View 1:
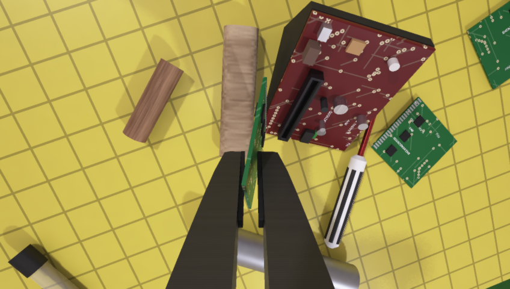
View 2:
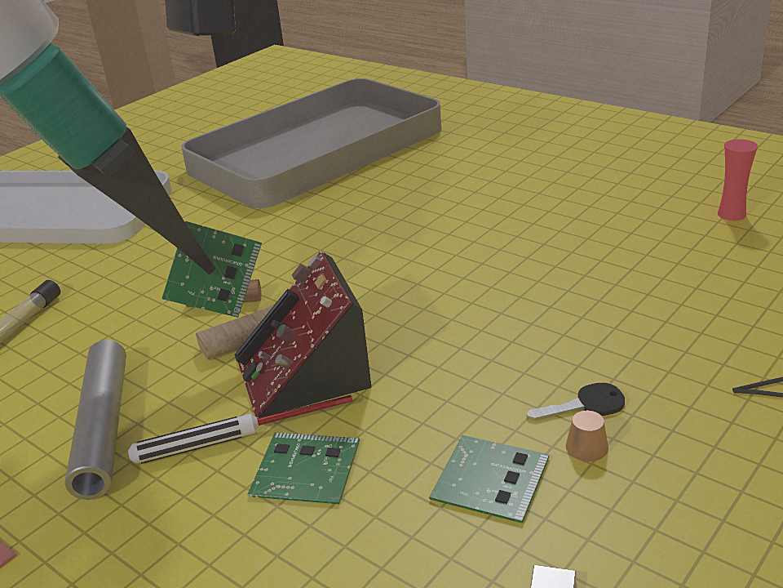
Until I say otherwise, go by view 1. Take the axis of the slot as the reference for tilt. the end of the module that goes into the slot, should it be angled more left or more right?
left
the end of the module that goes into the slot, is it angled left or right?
right
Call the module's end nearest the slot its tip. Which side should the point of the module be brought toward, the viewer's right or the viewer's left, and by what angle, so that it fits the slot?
The viewer's left, 7°
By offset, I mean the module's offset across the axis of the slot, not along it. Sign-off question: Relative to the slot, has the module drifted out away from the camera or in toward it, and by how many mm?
In toward the camera, 19.3 mm
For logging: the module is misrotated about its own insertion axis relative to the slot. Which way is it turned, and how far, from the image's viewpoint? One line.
counterclockwise 15 degrees
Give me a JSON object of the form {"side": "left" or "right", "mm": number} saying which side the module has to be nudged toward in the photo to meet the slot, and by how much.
{"side": "right", "mm": 17.3}
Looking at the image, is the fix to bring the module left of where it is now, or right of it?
The fix is to bring it right.
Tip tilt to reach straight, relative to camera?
15° away from the camera.
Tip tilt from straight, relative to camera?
15° toward the camera.
